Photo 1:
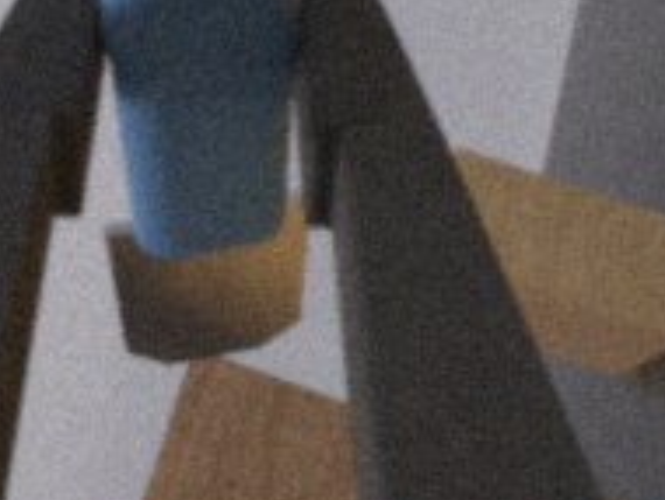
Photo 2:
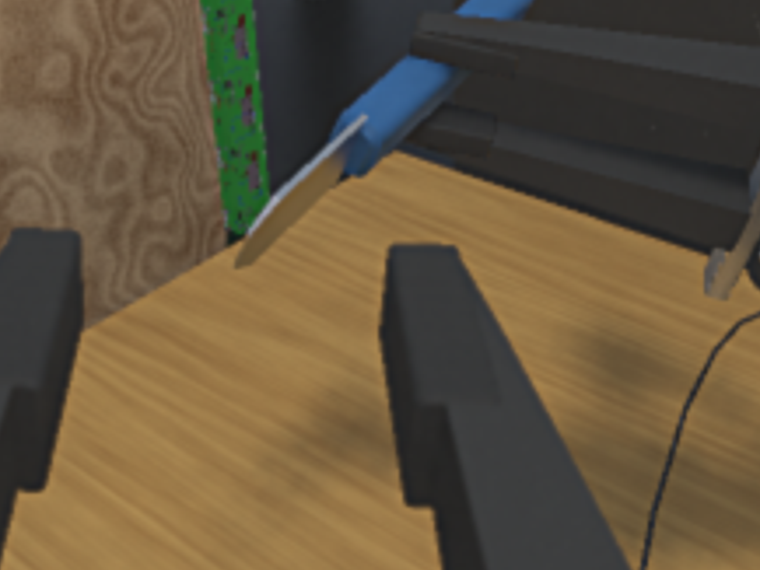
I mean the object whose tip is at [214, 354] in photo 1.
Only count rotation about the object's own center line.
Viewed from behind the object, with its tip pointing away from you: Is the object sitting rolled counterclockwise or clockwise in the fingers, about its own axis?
counterclockwise
